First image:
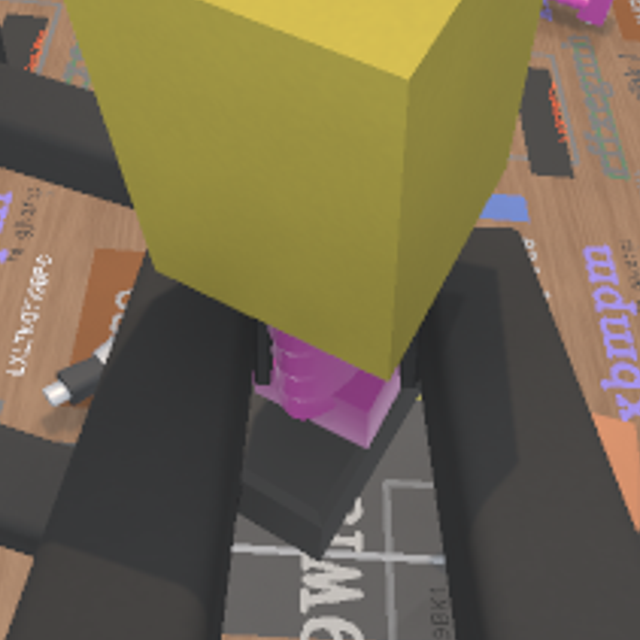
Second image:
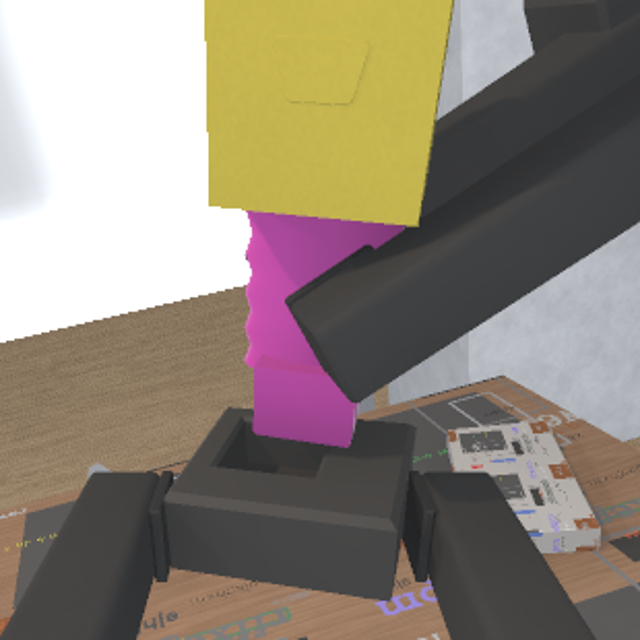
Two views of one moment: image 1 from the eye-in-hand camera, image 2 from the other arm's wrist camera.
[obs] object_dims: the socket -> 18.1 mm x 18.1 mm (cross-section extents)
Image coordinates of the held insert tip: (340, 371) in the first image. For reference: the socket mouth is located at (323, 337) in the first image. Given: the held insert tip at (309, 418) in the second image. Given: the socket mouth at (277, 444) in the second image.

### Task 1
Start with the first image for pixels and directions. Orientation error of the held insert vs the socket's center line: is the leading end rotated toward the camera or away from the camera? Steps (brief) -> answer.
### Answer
If it were straight, the held insert would be seen about 28° from end-on
It's seen about 25° from end-on
Its back end leans 28 - 25 = 3° toward the camera, so its leading end points away from the camera
Answer: away

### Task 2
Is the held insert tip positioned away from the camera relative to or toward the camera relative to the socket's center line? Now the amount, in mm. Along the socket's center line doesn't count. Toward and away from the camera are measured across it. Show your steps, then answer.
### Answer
The first image: leading end at (340, 371), socket at (323, 337)
The second image: leading end at (309, 418), socket at (277, 444)
Let g be the gap along the axis, d the offset away from the first image's camera, and s the offset to the right in the first image
s ≈ 2.8 mm
In the first image it looks -4.6 mm out along the axis: 0.5 g + 0.87 d - 0.02 s = -4.6
In the second image it looks 4.7 mm out along the axis: 0.87 g - 0.1 d + 0.49 s = 4.7
Solving: g = 3.0 mm, d = -7.0 mm
Answer: toward, 7.0 mm

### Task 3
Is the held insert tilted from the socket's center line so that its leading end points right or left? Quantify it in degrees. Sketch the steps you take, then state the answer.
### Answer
Leading end at (340, 371)
50 mm back along its center line: (333, 157)
If it were straight, that would be at (359, 136)
The difference has a component of 23.9 px left
At about 10.06 px/mm, that's 23.9 / 10.06 = 2.4 mm
Its back end leans asin(2.4 / 50) = 3° that way, so its leading end points right
Answer: right, 3°

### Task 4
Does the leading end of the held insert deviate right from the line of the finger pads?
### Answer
yes

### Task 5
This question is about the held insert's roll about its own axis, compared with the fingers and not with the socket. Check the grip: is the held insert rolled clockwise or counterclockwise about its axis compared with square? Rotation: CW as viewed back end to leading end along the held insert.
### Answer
clockwise

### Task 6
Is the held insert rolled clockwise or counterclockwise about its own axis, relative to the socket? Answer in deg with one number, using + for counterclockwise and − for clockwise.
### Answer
+2
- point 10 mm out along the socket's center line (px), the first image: (324, 301)
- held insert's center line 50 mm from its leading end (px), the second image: (332, 115)
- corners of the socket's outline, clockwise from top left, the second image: (244, 417), (334, 426), (314, 475), (215, 464)
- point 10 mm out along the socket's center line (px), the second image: (275, 395)
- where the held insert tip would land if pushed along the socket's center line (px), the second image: (309, 432)
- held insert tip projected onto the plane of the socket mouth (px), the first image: (339, 380)

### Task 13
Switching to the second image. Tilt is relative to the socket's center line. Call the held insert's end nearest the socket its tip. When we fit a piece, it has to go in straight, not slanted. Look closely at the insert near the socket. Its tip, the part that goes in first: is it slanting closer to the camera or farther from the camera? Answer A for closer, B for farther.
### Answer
B

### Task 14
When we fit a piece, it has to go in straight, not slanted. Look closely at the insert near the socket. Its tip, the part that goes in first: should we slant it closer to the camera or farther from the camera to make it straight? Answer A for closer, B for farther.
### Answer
A
